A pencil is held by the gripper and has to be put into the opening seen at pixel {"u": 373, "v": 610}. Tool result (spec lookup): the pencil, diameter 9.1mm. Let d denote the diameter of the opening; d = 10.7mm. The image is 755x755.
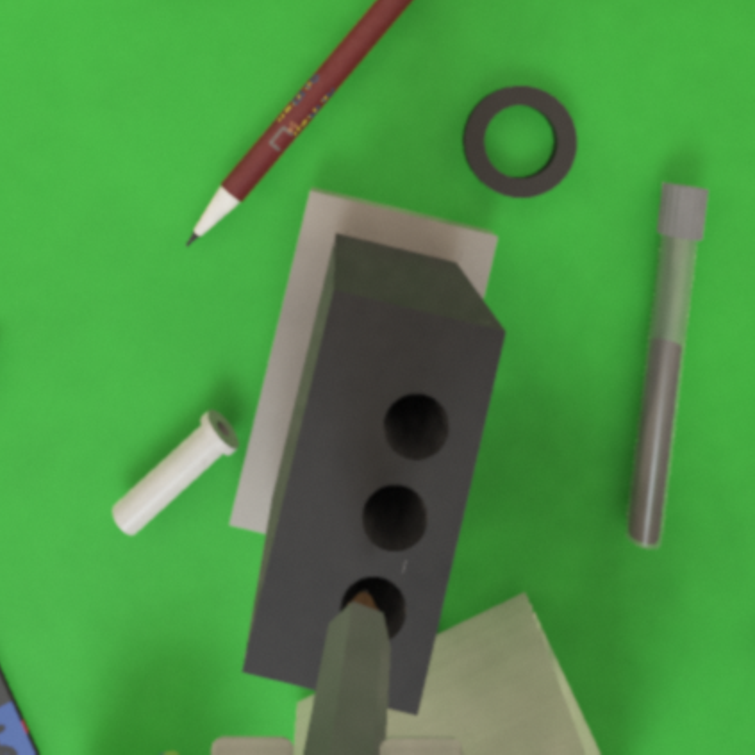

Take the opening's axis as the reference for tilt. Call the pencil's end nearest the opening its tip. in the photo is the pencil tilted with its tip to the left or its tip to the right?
right

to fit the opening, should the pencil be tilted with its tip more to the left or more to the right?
left

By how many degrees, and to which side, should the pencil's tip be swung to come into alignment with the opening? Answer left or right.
5 degrees, left

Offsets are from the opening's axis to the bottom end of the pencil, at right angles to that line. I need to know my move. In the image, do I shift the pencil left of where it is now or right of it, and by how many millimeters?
Right of it, 1.2 mm

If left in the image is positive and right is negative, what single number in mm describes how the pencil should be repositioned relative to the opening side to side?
-1.2 mm

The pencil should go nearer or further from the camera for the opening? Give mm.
Further, 5.3 mm.

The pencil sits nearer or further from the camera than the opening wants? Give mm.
Nearer, 5.3 mm.

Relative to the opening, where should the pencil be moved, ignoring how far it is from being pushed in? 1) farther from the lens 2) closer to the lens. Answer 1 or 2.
1

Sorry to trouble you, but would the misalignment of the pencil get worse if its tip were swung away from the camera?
Yes
